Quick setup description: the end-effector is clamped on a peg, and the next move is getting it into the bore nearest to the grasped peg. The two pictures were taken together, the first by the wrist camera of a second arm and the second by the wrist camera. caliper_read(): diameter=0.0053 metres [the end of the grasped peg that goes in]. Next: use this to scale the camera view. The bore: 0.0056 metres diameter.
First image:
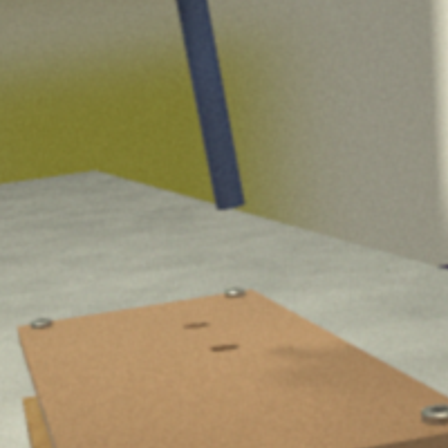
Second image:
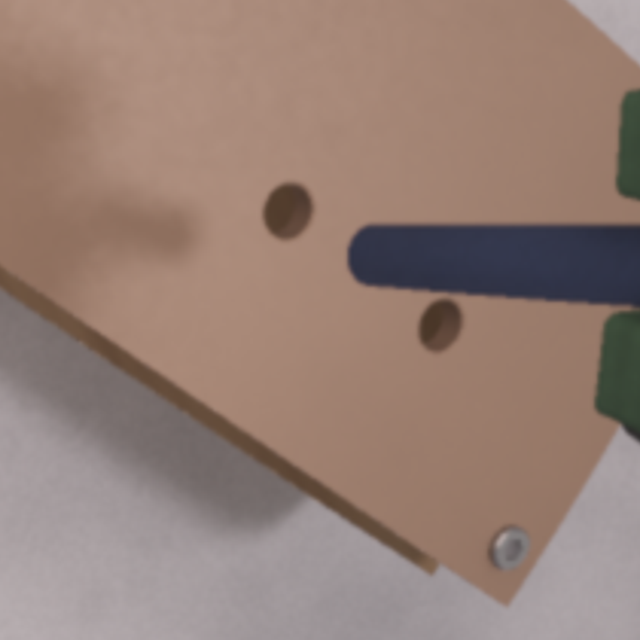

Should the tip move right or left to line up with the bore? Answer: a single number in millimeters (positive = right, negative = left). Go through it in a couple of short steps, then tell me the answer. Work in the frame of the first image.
Tip at (230, 206), bore at (224, 347)
Gap along the axis ≈ 26.3 mm
Pushed straight in, it lands at (244, 349)
Its miss has a component of 20.2 px right
Scale that way ≈ 5.34 px/mm
Offset = 20.2 / 5.34 = 3.8 mm
So: -3.8

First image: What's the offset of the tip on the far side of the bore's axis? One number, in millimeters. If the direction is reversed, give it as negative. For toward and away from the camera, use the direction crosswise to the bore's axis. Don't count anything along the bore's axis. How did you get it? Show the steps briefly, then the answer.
The first image: tip at (230, 206), bore at (224, 347)
The second image: tip at (373, 255), bore at (289, 211)
Let g be the gap along the axis, d the offset away from the first image's camera, and s the offset to the right in the first image
s ≈ 3.8 mm
In the first image it looks 24.8 mm out along the axis: 0.97 g + 0.23 d = 24.8
In the second image it looks 8.1 mm out along the axis: 0.47 g + 0.76 d - 0.46 s = 8.1
Solving: g = 26.4 mm, d = -3.3 mm
So: -3.3

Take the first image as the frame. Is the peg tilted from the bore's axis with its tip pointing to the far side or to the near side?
far side
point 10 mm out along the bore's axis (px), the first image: (219, 295)
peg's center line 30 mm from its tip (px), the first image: (197, 31)
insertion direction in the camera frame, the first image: [0.12, 0.94, 0.30]
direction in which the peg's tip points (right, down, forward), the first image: [0.22, 0.90, 0.37]
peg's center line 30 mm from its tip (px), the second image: (587, 264)
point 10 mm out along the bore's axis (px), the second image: (335, 225)
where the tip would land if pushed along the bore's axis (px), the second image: (244, 215)
